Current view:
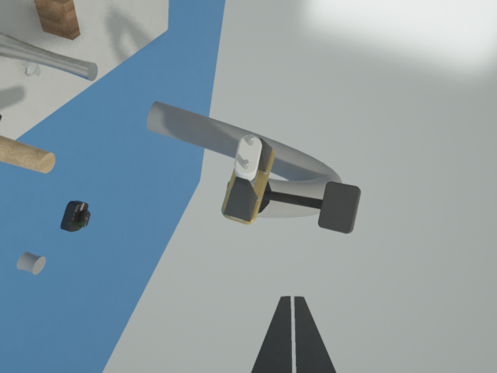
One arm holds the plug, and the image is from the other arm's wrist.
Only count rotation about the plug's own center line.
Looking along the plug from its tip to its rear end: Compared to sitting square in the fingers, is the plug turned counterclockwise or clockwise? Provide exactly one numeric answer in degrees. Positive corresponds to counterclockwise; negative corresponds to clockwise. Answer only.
+5
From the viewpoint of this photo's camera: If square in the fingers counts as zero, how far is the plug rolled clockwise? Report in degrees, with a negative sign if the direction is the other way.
-5
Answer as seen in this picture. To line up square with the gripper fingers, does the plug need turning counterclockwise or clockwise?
Clockwise
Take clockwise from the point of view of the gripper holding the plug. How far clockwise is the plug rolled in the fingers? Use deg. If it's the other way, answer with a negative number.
+5
